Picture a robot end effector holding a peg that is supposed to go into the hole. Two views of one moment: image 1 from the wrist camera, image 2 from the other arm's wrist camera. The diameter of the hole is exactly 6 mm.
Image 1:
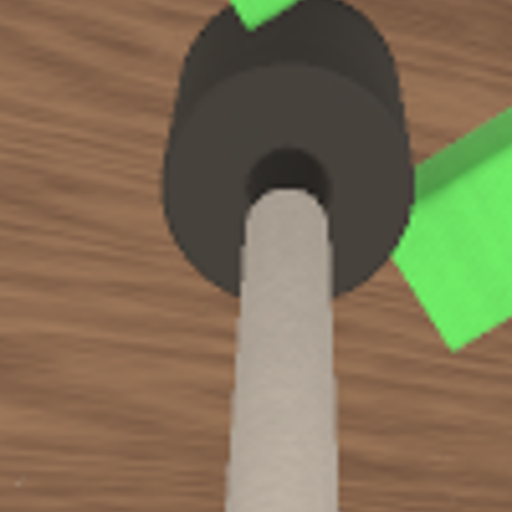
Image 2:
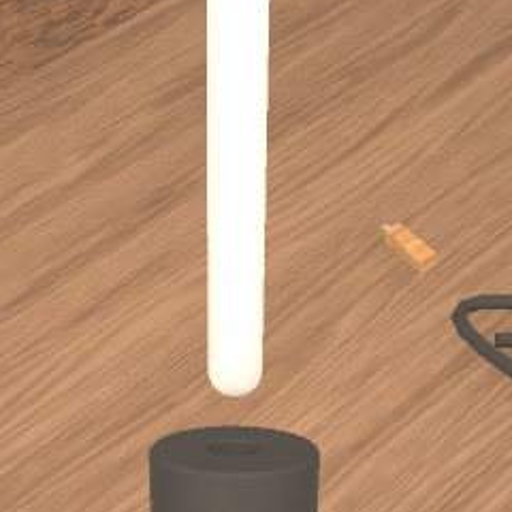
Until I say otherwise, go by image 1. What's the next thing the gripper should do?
It's lined up and straight, so slide it straight in.
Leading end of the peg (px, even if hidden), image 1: (287, 216)
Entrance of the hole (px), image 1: (287, 190)
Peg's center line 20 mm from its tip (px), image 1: (285, 324)
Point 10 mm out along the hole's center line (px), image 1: (286, 237)
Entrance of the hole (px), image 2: (234, 447)
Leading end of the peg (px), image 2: (234, 395)
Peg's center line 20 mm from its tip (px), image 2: (236, 196)
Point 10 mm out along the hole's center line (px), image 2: (235, 355)
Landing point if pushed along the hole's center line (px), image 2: (234, 447)
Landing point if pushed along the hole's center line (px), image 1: (287, 190)
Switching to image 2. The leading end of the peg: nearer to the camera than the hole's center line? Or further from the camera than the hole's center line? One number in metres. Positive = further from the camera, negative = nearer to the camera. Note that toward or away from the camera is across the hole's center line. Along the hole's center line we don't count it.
0.000
